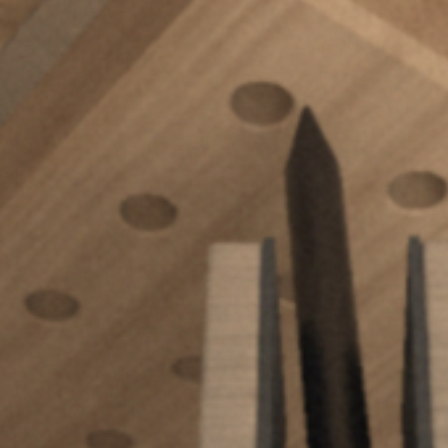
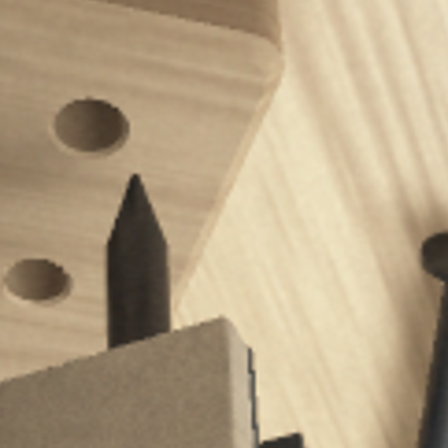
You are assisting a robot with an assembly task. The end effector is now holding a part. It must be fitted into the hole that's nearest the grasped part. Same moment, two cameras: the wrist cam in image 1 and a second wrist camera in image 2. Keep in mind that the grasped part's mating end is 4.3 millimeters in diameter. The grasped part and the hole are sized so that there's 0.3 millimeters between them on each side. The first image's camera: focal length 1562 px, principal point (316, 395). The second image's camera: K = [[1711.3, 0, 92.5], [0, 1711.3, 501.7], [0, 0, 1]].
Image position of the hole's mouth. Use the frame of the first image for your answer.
(261, 107)
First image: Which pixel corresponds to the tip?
(306, 108)
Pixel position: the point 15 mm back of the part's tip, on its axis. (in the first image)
(321, 261)
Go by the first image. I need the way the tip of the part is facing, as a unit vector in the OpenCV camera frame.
[-0.07, -0.83, 0.55]
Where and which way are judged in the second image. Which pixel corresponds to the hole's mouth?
(89, 129)
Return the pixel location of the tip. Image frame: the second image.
(135, 177)
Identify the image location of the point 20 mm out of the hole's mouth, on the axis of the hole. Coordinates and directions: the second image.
(88, 351)
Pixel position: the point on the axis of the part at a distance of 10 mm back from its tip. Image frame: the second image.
(138, 291)
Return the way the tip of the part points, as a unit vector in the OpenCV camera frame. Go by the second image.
[-0.01, -0.86, 0.51]
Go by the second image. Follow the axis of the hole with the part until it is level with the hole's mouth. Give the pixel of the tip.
(134, 155)
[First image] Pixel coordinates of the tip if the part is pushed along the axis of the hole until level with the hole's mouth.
(306, 89)
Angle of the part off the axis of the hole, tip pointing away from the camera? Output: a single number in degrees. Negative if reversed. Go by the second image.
-5
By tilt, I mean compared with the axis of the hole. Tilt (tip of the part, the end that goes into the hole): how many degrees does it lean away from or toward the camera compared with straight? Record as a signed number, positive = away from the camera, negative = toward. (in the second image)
-5°
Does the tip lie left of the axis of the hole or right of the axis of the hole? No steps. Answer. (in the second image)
right
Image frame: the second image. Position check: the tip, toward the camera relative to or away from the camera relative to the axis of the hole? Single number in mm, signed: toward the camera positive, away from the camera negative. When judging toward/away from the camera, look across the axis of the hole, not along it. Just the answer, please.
-2.5
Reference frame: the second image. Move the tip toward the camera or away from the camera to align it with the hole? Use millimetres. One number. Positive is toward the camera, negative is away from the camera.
+2.5
